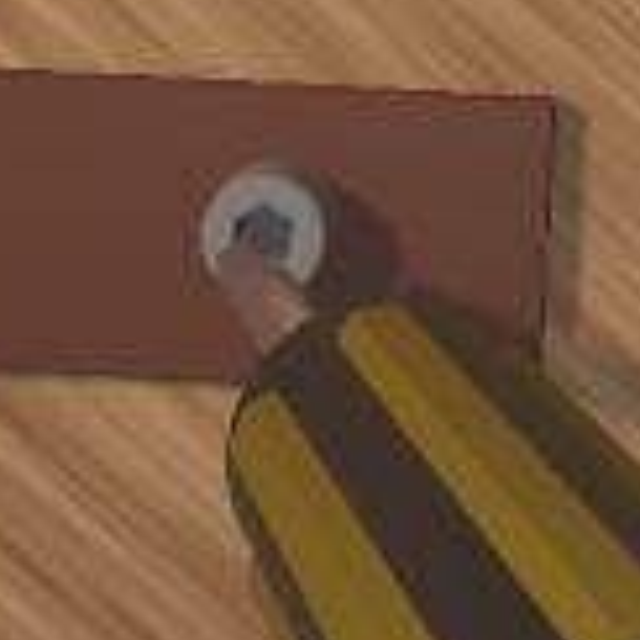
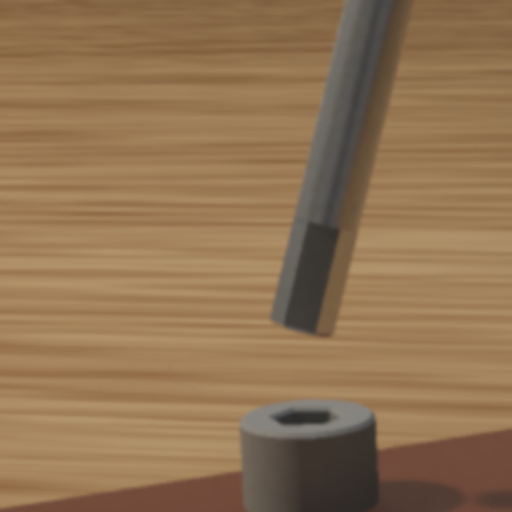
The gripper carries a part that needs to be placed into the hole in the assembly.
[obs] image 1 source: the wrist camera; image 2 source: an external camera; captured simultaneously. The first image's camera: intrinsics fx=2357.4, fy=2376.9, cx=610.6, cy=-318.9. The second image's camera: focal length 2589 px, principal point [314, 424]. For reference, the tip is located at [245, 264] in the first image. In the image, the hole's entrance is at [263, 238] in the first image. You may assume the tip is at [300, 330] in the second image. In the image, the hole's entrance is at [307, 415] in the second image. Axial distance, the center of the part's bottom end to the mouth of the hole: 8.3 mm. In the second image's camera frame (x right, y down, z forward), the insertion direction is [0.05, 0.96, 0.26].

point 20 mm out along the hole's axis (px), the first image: [231, 289]
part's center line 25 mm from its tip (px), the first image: [291, 329]
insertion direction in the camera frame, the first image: [0.00, 0.00, 1.00]
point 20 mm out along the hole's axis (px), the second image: [297, 203]
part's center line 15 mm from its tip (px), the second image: [338, 170]
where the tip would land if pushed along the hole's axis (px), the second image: [304, 418]
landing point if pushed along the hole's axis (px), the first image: [257, 244]
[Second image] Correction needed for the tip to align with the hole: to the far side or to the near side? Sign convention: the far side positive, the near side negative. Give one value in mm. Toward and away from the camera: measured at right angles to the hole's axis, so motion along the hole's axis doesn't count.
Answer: 0.8
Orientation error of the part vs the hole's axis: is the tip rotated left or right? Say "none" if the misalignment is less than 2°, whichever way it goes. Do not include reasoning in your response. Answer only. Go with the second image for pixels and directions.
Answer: left
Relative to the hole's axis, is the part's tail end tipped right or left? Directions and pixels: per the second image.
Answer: right
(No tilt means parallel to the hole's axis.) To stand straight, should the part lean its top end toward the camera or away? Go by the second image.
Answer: toward
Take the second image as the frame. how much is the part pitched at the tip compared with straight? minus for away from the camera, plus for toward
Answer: +8.1°
